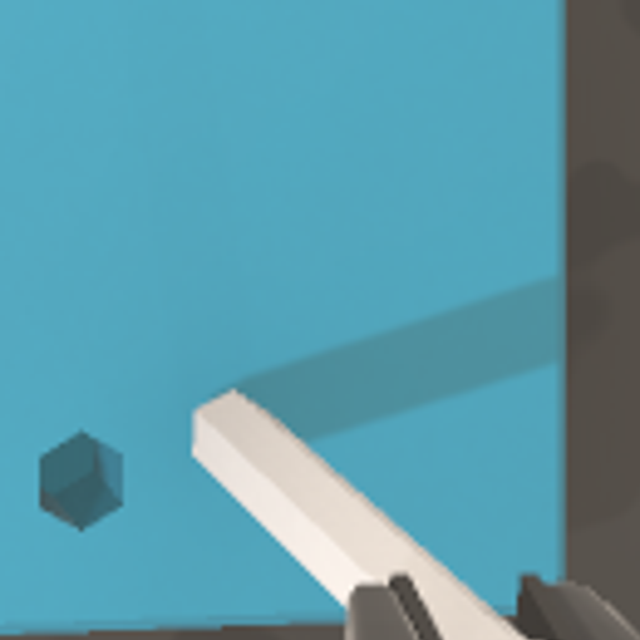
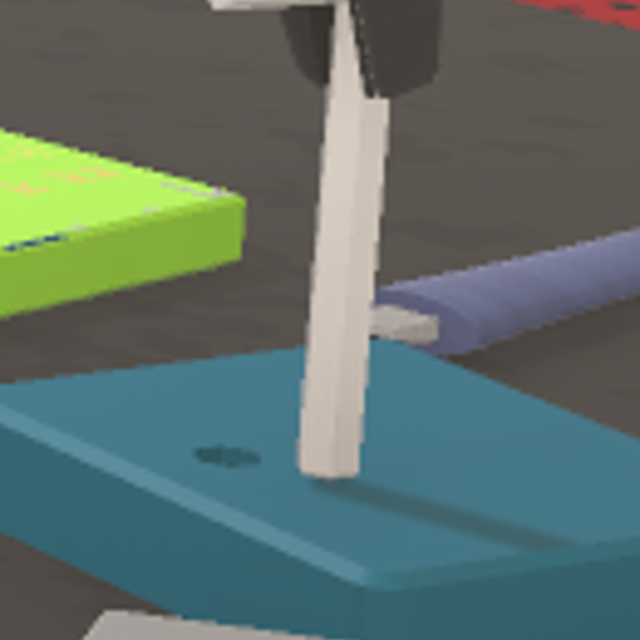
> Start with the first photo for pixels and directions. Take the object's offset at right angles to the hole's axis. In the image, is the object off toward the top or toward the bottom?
Top
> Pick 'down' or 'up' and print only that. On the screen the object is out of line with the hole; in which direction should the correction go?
down
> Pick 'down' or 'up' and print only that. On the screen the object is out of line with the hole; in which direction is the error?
up
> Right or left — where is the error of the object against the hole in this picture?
Right
